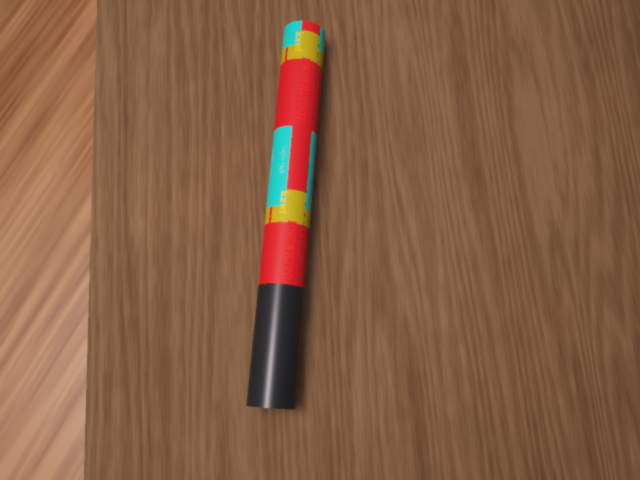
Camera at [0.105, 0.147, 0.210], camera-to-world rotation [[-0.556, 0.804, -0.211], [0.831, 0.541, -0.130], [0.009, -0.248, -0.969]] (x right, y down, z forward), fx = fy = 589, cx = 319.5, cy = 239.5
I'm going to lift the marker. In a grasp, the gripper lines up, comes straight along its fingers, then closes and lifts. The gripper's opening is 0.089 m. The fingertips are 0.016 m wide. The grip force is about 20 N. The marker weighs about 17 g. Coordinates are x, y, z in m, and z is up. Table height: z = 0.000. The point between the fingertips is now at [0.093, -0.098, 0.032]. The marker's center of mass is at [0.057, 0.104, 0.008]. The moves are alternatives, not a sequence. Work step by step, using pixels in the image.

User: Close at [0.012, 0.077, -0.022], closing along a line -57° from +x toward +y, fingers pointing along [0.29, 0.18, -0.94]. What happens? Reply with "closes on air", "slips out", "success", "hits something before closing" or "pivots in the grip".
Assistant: Open fingertips: [194, 108] and [402, 113]
Their height above the table: -0.022 m
Way in: a finger hits the table at [418, 51].
Answer: hits something before closing

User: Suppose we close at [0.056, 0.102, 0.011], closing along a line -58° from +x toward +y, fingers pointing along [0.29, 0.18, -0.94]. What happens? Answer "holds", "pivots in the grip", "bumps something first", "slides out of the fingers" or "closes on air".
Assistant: Open fingertips: [159, 196] and [410, 202]
Their height above the table: 0.011 m
Way in: clear.
The fingers overlap it by 0.009 m from their tips.
Width at the pads: 0.015 m
Once gripped, the pads press on it about 5° from head-on.
Weight: about 17 g
Center of mass: [289, 206]
The pads can hold that.
Answer: holds

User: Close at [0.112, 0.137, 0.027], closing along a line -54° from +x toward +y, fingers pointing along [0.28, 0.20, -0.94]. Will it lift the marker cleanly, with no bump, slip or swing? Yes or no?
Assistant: Open fingertips: [123, 395] and [420, 385]
Their height above the table: 0.027 m
Way in: clear.
Between the pads: nothing. They close 0.009 m short of it.
Answer: No
